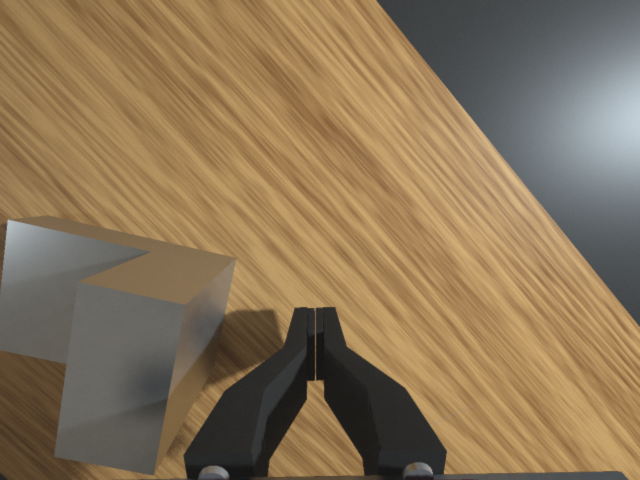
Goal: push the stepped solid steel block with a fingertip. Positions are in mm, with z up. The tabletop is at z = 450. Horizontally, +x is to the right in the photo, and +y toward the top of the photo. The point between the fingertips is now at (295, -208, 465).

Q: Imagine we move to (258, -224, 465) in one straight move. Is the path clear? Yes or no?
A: No

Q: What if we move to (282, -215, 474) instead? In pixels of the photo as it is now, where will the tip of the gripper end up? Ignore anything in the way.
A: (273, 362)

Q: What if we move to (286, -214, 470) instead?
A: (287, 355)

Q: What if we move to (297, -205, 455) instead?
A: (318, 314)
